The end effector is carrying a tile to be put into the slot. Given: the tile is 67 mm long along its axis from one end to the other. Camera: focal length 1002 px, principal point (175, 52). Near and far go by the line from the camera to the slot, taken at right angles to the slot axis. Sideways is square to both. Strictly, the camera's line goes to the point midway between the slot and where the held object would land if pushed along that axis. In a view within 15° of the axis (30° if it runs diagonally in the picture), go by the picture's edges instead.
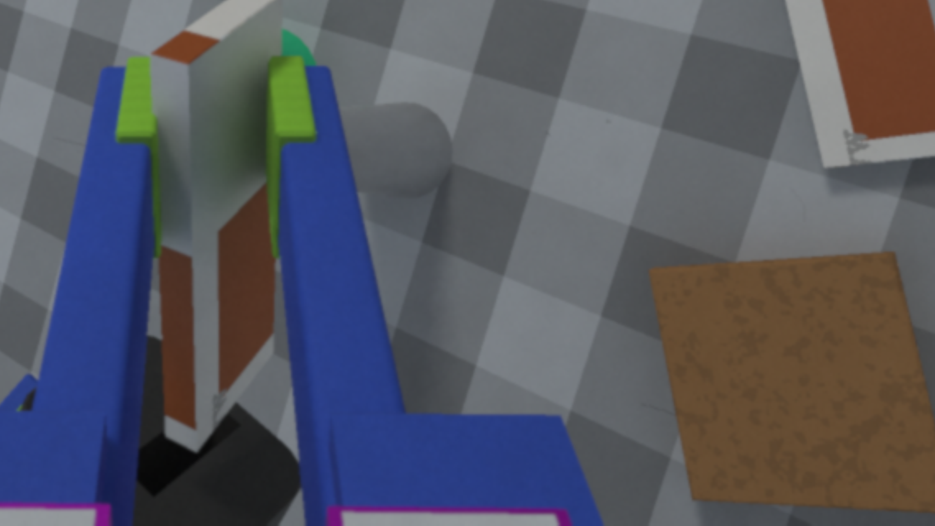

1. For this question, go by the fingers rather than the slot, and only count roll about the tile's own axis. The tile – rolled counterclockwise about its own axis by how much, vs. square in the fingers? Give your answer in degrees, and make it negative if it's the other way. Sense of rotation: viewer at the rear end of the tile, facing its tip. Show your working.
Across its tip, its midline runs from (207, 386) to (236, 400)
Square in the fingers, that would run from (204, 393) to (239, 393)
So it's rolled about 32° clockwise
=> -32

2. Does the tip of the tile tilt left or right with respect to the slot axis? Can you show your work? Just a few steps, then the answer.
Tip at (221, 393)
50 mm back along its center line: (220, 130)
If it were straight, that would be at (353, 139)
The difference has a component of 119.7 px left
At about 7.19 px/mm, that's 119.7 / 7.19 = 16.6 mm
Its rear end leans asin(16.6 / 50) = 19° that way, so its tip points right
=> right

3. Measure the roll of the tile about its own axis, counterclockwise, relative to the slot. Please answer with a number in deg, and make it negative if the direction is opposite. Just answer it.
5

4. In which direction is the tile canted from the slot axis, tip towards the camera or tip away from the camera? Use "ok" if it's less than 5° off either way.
away

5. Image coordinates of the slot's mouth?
(183, 443)

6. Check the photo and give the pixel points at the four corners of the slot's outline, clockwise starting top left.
(118, 463), (209, 397), (241, 425), (153, 497)

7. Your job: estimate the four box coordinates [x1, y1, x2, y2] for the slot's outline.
[118, 397, 241, 497]

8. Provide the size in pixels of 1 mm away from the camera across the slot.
4.2

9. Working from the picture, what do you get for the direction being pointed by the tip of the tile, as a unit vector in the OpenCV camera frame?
[0.02, 0.89, 0.46]

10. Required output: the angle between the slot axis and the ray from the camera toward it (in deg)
48°

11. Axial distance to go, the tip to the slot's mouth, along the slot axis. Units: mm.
12.3 mm

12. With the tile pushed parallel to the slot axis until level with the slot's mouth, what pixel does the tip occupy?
(194, 446)
